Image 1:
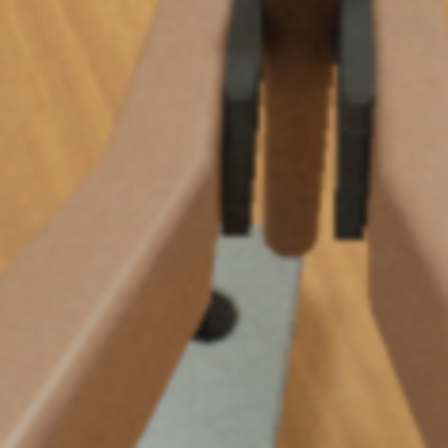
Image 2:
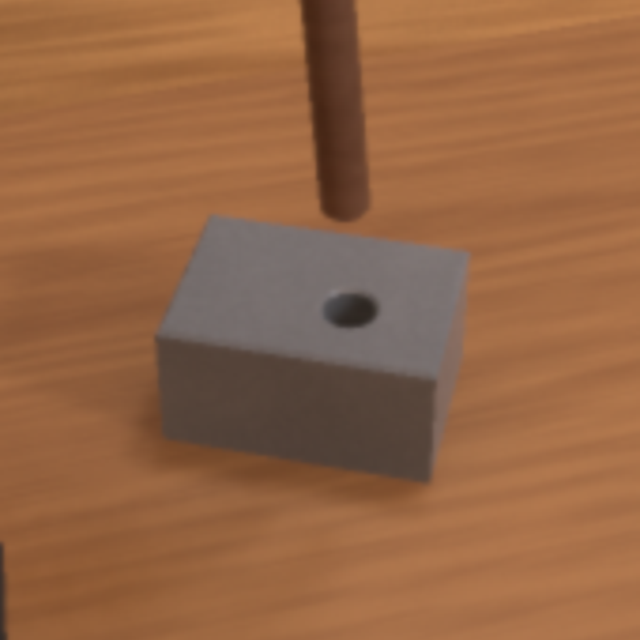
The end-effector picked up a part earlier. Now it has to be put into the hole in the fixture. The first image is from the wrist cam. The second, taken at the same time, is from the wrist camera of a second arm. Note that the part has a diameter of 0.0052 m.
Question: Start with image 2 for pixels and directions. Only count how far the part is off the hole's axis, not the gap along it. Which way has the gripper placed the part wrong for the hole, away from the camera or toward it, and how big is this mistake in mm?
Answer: Toward the camera, 7.6 mm.

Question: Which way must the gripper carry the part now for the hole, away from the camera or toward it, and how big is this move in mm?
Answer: Away from the camera, 7.6 mm.

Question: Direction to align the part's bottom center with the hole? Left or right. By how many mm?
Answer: Right, 0.5 mm

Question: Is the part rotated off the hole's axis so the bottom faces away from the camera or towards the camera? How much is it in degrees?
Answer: Towards, 1 deg

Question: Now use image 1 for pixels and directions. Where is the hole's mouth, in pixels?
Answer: [207, 315]

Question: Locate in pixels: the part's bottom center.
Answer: [290, 234]

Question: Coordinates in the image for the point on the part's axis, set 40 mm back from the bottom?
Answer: [300, 39]

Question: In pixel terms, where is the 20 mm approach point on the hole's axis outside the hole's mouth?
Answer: [207, 232]

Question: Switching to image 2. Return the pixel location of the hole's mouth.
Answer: [349, 307]

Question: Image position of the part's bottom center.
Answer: [345, 210]

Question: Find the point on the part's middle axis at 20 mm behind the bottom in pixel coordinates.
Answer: [331, 39]

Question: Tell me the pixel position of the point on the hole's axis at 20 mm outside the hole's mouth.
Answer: [351, 163]

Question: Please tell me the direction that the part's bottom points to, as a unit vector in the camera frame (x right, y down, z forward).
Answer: [0.08, 0.78, 0.62]

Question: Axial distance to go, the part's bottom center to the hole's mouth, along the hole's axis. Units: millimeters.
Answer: 19.8 mm

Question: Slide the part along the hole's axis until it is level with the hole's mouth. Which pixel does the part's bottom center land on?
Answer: [344, 353]

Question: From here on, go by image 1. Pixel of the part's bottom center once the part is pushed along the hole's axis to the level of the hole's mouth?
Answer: [282, 316]

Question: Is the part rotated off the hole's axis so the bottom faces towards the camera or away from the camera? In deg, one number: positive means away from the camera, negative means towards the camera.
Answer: 5

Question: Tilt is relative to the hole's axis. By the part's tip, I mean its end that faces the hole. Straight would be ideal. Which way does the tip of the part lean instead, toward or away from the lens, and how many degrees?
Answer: Away from the lens, 5°

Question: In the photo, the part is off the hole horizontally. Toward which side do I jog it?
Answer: The left side

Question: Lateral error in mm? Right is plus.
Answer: 7.6 mm
